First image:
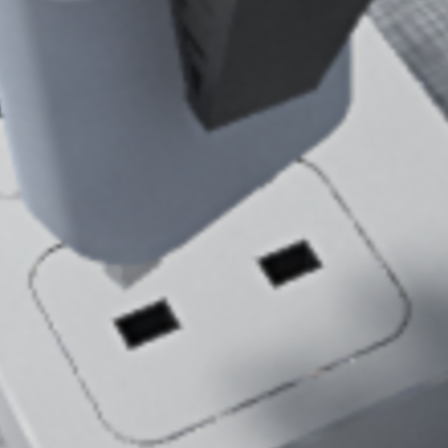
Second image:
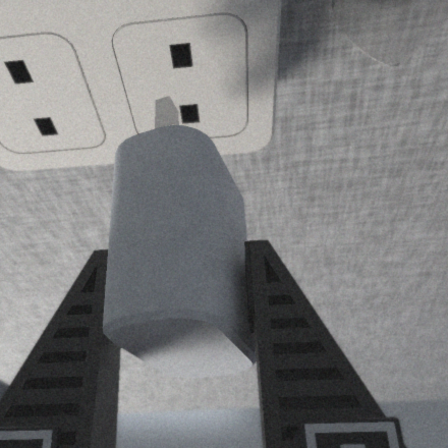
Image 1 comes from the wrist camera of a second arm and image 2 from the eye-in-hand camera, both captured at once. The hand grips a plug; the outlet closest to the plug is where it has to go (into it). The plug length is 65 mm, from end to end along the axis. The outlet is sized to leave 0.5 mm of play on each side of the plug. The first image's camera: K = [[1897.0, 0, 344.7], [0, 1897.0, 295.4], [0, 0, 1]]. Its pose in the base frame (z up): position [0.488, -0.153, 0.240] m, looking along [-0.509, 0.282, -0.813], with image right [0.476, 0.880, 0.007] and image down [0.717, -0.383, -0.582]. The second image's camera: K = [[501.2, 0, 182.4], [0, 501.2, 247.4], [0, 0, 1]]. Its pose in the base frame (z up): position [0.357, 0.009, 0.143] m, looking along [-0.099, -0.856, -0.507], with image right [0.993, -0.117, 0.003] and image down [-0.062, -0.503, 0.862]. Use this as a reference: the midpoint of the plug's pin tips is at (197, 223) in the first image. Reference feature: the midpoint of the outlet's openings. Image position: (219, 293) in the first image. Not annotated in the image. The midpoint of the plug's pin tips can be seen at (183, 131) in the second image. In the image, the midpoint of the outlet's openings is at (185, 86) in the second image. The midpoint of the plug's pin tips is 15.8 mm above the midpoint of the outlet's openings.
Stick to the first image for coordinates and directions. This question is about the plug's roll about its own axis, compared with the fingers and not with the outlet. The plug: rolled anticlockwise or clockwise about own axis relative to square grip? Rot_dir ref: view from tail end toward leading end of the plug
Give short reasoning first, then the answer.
Across its leading end, its midline runs from (115, 284) to (275, 164)
Square in the fingers, that would run from (99, 264) to (292, 182)
So it's rolled about 16° anticlockwise
=> Anticlockwise

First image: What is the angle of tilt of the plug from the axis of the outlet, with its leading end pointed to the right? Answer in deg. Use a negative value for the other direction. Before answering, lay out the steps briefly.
Leading end at (197, 223)
30 mm back along its center line: (180, 70)
If it were straight, that would be at (183, 68)
The difference has a component of 3.1 px to the left
At about 8.43 px/mm, that's 3.1 / 8.43 = 0.4 mm
Its tail end leans asin(0.4 / 30) = 1° that way, so its leading end points to the right
=> 1

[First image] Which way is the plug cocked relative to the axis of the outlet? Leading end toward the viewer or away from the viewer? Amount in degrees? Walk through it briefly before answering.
Leading end at (197, 223)
30 mm back along its center line: (180, 70)
If it were straight, that would be at (183, 68)
The difference has a component of 2.2 px toward the viewer
At about 6.24 px/mm, that's 2.2 / 6.24 = 0.4 mm
Its tail end leans asin(0.4 / 30) = 1° that way, so its leading end points away from the viewer
=> 1° away

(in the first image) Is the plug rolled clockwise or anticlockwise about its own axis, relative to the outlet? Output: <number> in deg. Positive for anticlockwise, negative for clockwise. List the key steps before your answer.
Across its leading end, its midline runs from (115, 284) to (275, 164)
Matched to the outlet, that would run from (99, 264) to (292, 182)
So it's rolled about 16° anticlockwise
=> 16
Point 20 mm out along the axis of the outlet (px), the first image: (212, 203)
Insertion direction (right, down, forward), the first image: [-0.01, 0.58, 0.81]
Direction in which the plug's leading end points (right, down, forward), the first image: [0.00, 0.57, 0.82]
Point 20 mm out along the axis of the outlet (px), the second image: (186, 137)
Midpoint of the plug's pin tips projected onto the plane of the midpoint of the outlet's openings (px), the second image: (182, 92)
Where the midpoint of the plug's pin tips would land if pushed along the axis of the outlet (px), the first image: (203, 292)

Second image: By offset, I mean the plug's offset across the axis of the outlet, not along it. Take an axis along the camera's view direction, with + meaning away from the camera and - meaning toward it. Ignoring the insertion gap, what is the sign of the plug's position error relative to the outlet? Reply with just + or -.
+

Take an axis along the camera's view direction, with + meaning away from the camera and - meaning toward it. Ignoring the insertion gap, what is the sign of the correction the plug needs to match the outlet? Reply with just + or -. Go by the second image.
-
